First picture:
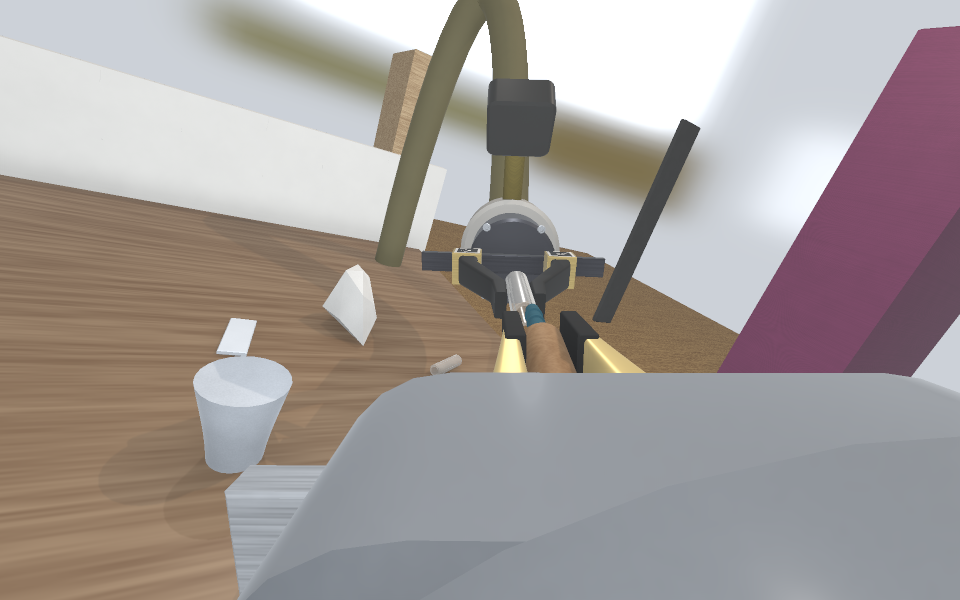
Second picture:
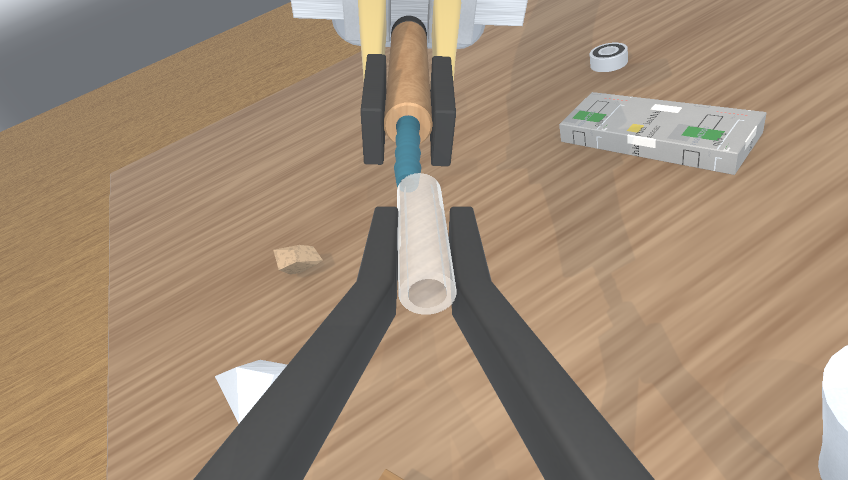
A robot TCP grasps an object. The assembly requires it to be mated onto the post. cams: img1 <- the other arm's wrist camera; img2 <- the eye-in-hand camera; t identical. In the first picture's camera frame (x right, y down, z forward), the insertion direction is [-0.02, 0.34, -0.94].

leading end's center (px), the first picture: (524, 314)
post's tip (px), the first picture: (532, 310)
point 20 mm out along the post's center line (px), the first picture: (527, 293)
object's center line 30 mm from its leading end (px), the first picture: (517, 286)
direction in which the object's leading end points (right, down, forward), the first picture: [0.01, 0.41, -0.91]
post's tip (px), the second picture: (407, 183)
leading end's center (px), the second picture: (418, 192)
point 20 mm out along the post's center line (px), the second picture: (407, 237)
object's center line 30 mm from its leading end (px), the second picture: (425, 272)
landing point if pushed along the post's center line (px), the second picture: (418, 190)
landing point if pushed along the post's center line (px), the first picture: (524, 314)

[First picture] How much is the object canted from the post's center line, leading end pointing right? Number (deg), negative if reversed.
1

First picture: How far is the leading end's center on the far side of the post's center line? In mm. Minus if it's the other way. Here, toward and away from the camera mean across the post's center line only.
1.2

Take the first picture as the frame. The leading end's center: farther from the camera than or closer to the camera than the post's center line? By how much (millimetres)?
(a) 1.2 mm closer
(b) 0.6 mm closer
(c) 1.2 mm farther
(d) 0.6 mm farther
c

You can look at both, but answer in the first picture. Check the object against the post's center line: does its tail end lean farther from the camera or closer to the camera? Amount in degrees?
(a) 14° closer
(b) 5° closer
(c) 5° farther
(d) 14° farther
b

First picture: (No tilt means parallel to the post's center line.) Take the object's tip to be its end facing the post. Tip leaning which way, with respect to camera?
Away from the camera.

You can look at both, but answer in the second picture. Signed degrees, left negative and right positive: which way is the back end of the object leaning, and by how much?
+2°

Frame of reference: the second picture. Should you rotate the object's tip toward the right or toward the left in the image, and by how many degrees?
Toward the right, 2°
